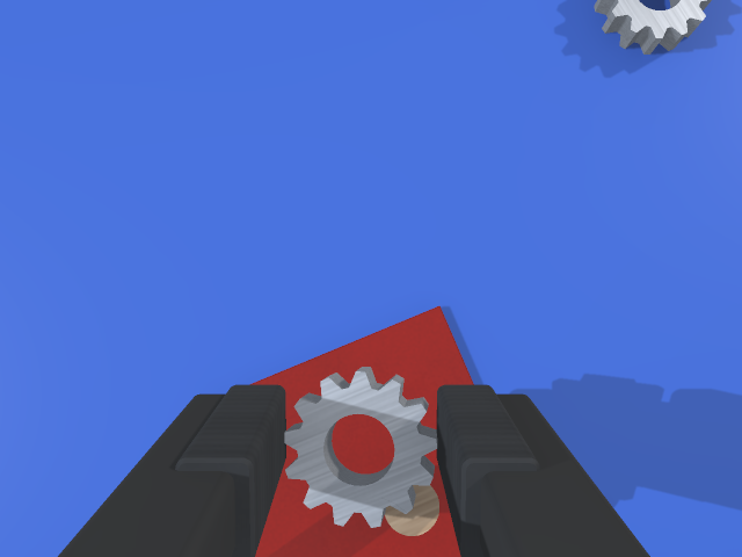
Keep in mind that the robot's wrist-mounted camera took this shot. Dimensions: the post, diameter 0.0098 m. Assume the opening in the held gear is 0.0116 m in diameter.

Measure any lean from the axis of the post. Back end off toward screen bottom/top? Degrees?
Toward screen bottom, 9°
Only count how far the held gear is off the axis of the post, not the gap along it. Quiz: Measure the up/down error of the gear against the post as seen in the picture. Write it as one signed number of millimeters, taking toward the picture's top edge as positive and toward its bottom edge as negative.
+11.5 mm
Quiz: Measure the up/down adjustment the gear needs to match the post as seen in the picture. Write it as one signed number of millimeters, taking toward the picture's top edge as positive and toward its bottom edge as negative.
-11.5 mm
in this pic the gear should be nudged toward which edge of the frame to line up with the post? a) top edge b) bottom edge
b
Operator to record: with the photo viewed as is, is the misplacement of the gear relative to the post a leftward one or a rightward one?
Leftward
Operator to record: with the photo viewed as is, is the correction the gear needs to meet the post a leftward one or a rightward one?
Rightward
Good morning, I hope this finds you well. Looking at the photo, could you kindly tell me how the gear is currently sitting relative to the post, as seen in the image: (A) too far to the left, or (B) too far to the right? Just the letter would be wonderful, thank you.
A
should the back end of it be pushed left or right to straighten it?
right
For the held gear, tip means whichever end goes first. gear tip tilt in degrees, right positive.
7
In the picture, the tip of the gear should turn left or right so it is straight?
left
